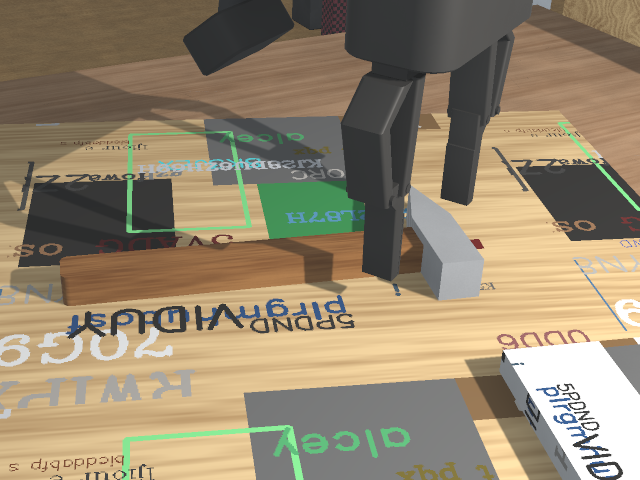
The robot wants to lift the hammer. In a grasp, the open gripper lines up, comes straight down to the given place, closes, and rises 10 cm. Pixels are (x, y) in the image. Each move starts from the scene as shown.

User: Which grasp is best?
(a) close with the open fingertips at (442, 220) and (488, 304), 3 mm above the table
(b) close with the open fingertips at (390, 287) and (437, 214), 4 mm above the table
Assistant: (b)
